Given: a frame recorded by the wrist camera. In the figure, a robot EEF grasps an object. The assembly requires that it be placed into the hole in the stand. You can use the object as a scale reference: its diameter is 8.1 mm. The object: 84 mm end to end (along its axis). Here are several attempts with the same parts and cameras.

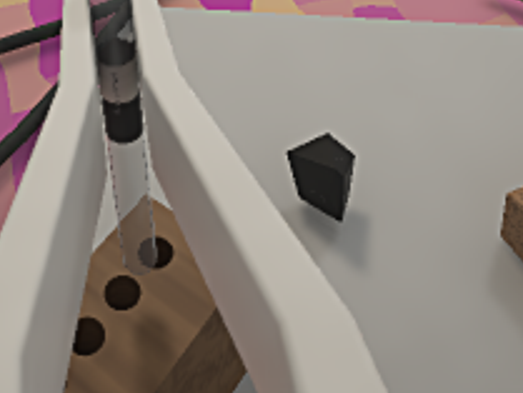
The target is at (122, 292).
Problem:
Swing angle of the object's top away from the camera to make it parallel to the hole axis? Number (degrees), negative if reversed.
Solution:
0
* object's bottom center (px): (139, 260)

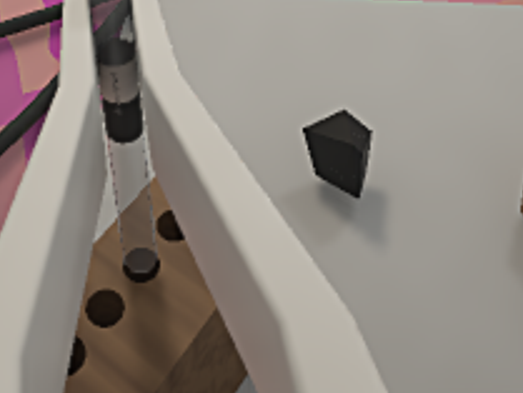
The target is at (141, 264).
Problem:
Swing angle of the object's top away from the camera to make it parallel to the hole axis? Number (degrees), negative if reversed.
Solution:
0
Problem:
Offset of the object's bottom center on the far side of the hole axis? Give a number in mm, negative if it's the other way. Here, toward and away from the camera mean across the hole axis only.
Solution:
0
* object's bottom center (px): (140, 258)
